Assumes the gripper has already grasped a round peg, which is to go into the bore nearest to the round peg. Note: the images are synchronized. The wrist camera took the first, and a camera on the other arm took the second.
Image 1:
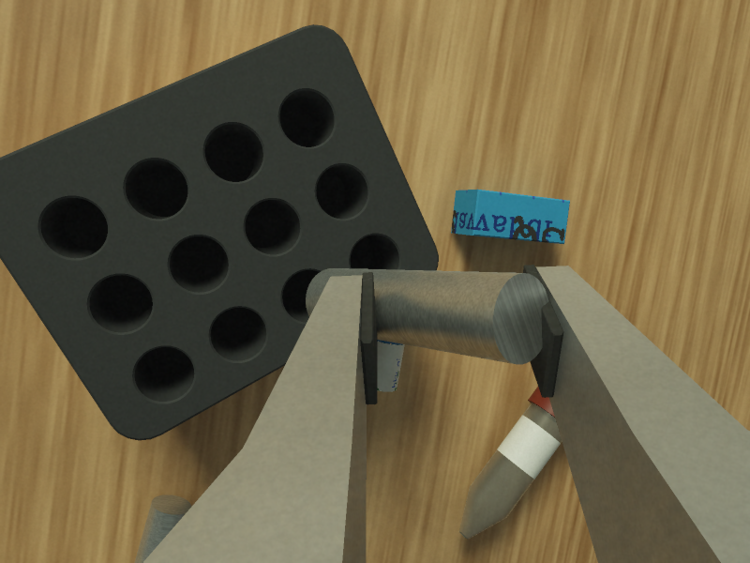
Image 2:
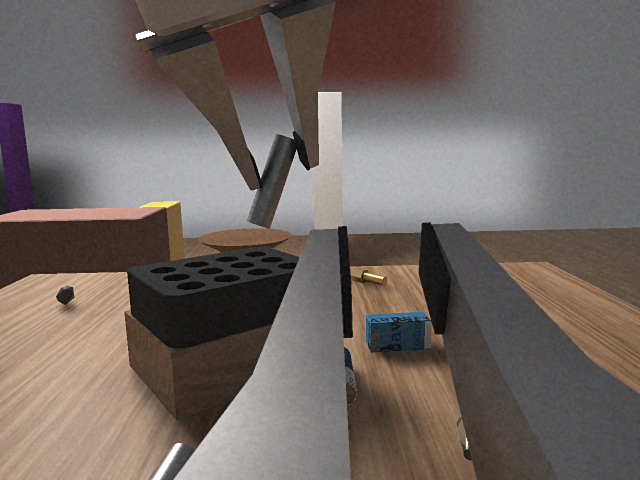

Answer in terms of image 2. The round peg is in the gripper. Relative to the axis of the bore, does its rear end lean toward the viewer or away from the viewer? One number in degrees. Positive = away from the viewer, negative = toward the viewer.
+6
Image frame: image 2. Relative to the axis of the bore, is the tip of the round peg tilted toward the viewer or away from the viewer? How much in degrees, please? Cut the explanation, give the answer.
Toward, 6°
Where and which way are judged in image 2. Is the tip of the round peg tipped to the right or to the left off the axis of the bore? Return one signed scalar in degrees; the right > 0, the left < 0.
-21
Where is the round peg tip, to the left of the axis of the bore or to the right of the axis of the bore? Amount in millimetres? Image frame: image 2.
Right, 0.1 mm
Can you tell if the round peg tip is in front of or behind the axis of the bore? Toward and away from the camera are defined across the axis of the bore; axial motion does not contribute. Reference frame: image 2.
Behind
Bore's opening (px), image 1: (309, 296)
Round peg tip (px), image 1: (332, 299)
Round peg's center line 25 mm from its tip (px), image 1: (399, 306)
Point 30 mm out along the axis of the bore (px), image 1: (332, 316)
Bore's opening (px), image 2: (260, 271)
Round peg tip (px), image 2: (258, 224)
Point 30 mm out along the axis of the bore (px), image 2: (258, 224)
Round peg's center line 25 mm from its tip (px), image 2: (271, 186)
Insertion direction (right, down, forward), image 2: [0.02, 0.98, 0.19]
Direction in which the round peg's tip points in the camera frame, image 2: [-0.32, 0.95, 0.03]
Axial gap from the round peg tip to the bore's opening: 29.0 mm
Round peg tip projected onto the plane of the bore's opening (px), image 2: (260, 270)
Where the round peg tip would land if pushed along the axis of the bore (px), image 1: (310, 283)
